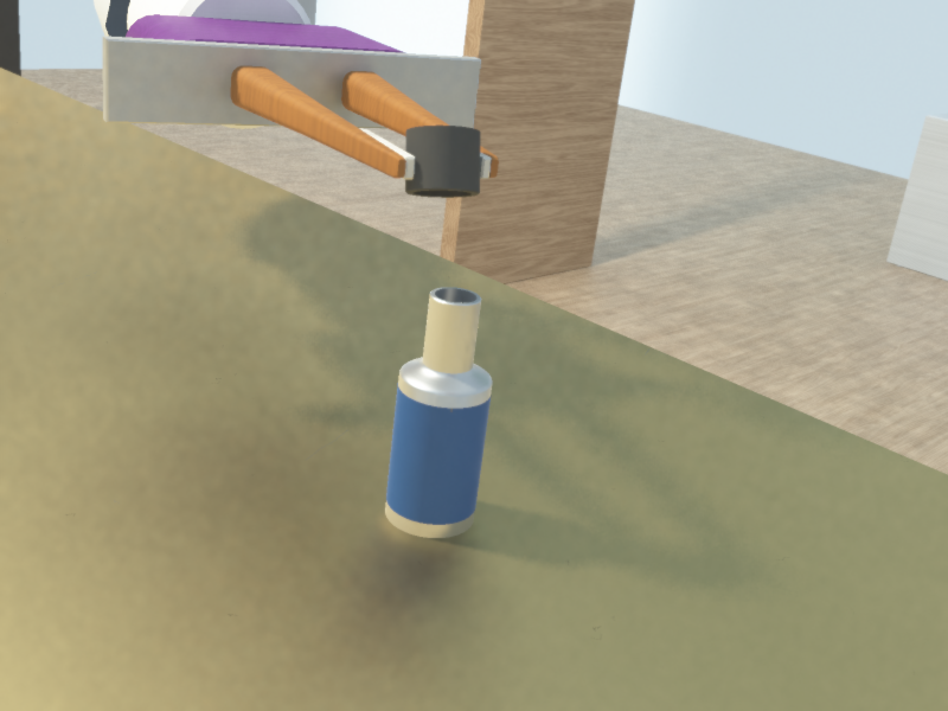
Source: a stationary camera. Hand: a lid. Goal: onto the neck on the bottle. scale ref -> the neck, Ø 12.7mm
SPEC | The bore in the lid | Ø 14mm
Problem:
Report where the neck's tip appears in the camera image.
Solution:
(455,295)
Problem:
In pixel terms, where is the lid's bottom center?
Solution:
(442,193)
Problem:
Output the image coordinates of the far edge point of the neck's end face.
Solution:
(456,287)
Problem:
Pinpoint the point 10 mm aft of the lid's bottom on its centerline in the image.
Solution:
(443,151)
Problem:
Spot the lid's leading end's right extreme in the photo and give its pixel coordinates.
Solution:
(479,194)
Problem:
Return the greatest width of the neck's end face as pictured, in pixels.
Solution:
52
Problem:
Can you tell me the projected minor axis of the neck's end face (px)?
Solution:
17
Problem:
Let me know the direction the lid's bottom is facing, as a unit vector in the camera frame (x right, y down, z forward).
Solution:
[-0.01, 1.00, 0.02]
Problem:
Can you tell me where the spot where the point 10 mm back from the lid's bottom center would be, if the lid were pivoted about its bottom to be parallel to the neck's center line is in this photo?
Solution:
(447,152)
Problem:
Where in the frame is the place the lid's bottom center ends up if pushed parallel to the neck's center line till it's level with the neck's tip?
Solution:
(431,291)
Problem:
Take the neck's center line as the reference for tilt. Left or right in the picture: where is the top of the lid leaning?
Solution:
Left
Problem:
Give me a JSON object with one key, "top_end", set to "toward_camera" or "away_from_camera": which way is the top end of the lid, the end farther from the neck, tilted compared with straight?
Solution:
{"top_end": "away_from_camera"}
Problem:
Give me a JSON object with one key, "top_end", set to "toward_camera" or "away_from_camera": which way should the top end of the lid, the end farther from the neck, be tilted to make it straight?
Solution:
{"top_end": "toward_camera"}
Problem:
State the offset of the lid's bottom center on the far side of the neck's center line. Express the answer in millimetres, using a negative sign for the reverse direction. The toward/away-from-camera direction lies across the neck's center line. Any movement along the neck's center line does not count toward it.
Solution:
1
